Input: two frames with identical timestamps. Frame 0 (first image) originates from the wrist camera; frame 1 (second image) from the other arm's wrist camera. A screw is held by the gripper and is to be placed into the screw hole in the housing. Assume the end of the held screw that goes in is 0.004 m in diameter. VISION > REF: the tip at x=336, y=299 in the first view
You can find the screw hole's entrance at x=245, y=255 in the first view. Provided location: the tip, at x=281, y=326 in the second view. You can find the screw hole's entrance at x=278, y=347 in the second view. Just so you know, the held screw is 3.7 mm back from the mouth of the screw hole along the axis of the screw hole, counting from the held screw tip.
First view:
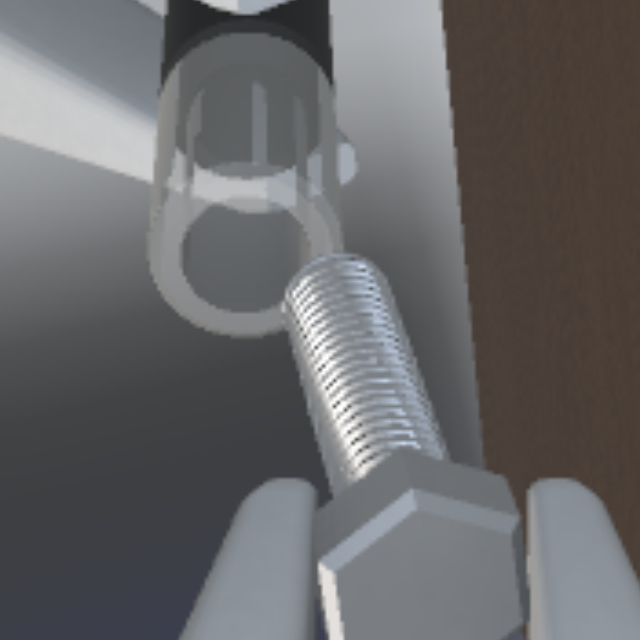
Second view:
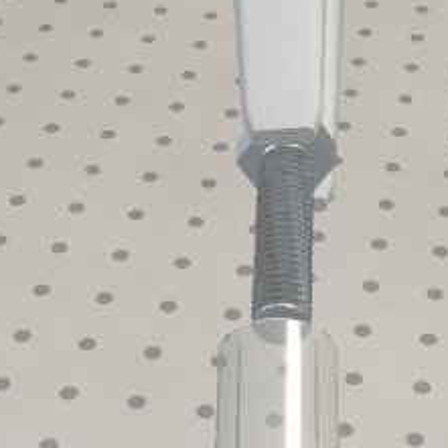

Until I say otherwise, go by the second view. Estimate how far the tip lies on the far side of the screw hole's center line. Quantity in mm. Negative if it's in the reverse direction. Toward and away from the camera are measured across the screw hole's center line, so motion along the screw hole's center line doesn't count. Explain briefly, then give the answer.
The second view: tip at x=281, y=326, screw hole at x=278, y=347
The first view: tip at x=336, y=299, screw hole at x=245, y=255
Let g be the gap along the axis, d the offset away from the second view's camera, and s the offset to the right in the second view
s ≈ 0.2 mm
In the second view it looks 1.3 mm out along the axis: 0.84 g - 0.55 d = 1.3
In the first view it looks 3.3 mm across the axis (right is positive): 0.99 d + 0.15 s = 3.3
Solving: g = 3.7 mm, d = 3.3 mm
Answer: 3.3
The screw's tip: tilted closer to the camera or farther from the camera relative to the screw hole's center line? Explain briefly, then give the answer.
Tip at x=281, y=326
10 mm back along its center line: x=284, y=216
If it were straight, that would be at x=282, y=203
The difference has a component of 11.7 px farther from the camera
At about 9.05 px/mm, that's 11.7 / 9.05 = 1.3 mm
Its tail end leans asin(1.3 / 10) = 7° that way, so its tip points closer to the camera
Answer: closer
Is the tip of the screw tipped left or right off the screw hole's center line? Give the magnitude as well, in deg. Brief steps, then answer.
Tip at x=281, y=326
10 mm back along its center line: x=284, y=216
If it were straight, that would be at x=282, y=203
The difference has a component of 2.5 px right
At about 14.57 px/mm, that's 2.5 / 14.57 = 0.2 mm
Its tail end leans asin(0.2 / 10) = 1° that way, so its tip points left
Answer: left, 1°
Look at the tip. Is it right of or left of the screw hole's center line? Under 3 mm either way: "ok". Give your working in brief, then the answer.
Tip at x=281, y=326, screw hole at x=278, y=347
Gap along the axis ≈ 3.7 mm
Pushed straight in, it lands at x=281, y=376
Its miss has a component of 3.1 px right
Scale that way ≈ 16.15 px/mm
Offset = 3.1 / 16.15 = 0.2 mm
Answer: ok
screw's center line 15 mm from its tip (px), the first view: x=411, y=540
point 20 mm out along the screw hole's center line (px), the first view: x=242, y=577
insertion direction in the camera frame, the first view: [-0.05, -0.30, 0.95]
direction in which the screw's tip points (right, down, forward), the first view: [-0.18, -0.29, 0.94]
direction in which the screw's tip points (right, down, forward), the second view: [0.00, 0.66, -0.75]
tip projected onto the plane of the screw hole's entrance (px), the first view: x=333, y=248
